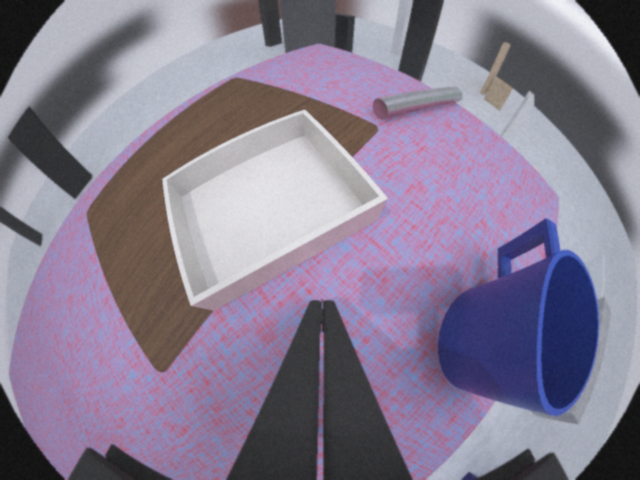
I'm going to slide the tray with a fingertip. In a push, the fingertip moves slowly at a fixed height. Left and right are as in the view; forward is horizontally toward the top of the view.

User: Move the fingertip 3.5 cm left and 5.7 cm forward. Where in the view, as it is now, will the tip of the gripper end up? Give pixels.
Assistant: (270, 216)

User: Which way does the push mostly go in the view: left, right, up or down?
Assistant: up

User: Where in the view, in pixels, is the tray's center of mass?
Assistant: (261, 198)

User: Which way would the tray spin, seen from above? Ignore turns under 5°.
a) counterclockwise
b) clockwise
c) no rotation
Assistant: c
